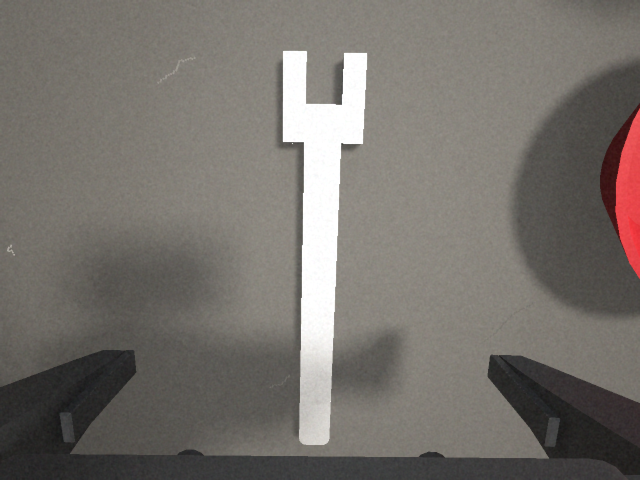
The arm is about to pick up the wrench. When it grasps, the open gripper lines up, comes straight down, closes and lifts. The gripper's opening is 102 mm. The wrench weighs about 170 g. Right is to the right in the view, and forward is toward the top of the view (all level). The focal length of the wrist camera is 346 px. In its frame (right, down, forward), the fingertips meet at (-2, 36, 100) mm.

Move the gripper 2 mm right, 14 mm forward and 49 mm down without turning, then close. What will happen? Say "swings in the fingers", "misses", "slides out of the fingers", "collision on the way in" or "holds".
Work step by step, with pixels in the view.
Open fingertips: (198, 266) and (440, 270)
Their height above the table: 5 mm
Way in: clear.
The fingers overlap it by 3 mm from their tips.
Width at the pads: 13 mm
Once gripped, the pads press on it head-on.
Weight: about 170 g
Center of mass: (319, 250), 7 mm horizontally from the middle of where it's gripped
The pads can hold that.
Answer: holds

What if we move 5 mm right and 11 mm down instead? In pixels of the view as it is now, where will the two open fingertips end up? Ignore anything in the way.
(170, 342) and (487, 346)

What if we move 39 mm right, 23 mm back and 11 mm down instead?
(279, 405) and (581, 408)

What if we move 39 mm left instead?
(1, 361) and (356, 365)

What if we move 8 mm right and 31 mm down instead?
(199, 316) and (469, 319)
